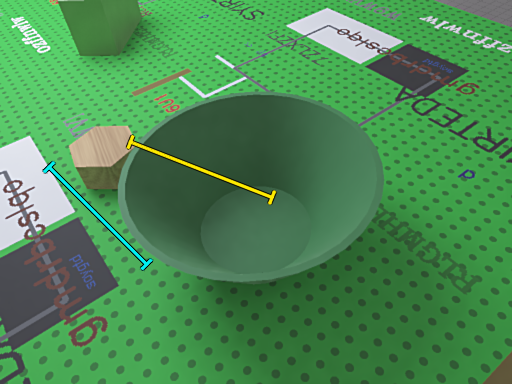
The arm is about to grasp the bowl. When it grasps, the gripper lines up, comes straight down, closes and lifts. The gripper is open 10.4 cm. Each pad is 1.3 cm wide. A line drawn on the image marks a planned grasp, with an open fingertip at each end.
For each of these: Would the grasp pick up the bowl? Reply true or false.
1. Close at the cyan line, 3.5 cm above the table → false
